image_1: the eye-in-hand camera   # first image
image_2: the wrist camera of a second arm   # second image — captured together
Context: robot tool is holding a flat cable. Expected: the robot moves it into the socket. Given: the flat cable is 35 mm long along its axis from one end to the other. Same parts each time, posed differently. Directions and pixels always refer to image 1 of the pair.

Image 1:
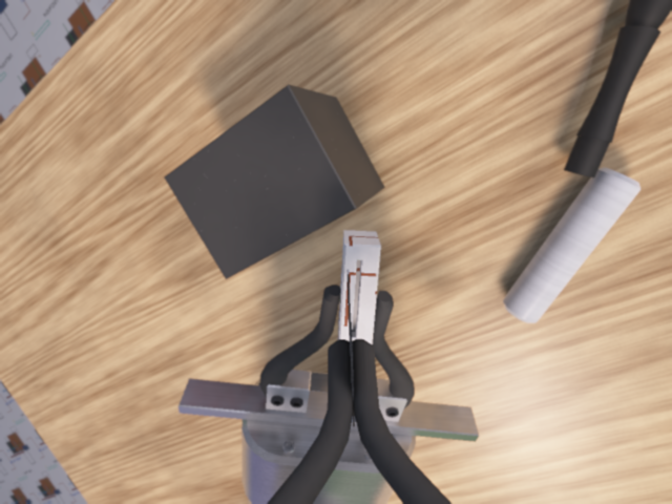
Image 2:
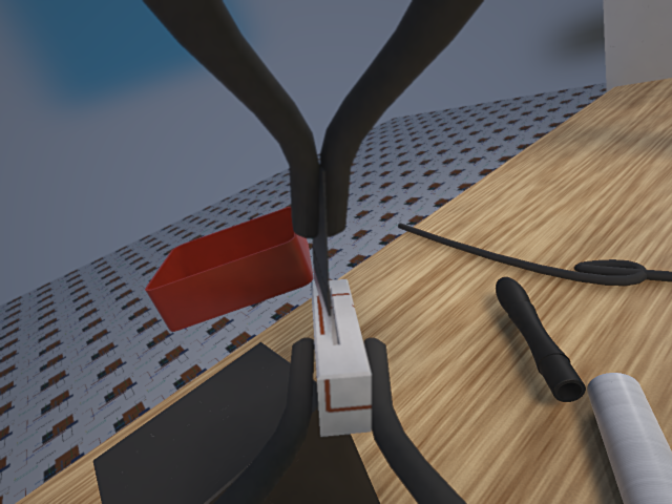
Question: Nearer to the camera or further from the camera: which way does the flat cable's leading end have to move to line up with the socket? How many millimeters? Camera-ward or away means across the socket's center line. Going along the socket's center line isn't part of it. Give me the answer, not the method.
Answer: Nearer, 0.8 mm
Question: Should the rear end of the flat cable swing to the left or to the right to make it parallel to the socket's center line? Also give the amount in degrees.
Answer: 0°
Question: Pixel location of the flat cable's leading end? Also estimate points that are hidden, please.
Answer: [349, 308]
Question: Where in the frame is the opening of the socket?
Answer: [356, 300]
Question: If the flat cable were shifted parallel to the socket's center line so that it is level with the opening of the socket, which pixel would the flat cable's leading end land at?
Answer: [348, 303]
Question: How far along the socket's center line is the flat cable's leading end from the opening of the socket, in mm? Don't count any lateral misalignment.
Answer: 3.8 mm

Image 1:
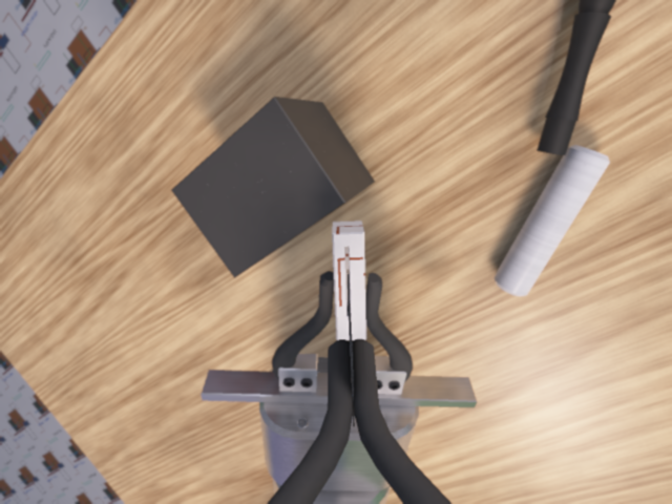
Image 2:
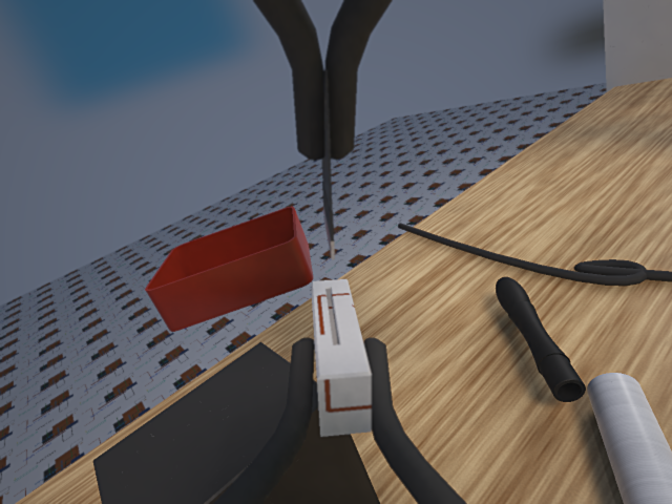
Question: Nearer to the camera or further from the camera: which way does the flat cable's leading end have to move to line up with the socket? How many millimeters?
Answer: 0.0 mm
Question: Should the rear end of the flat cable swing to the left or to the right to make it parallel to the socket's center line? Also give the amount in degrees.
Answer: 0°
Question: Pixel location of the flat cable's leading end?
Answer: [349, 308]
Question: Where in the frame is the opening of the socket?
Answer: [347, 282]
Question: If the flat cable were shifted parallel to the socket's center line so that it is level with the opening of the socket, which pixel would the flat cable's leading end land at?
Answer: [347, 282]
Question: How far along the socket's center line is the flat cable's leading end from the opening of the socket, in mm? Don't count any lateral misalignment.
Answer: 20.6 mm
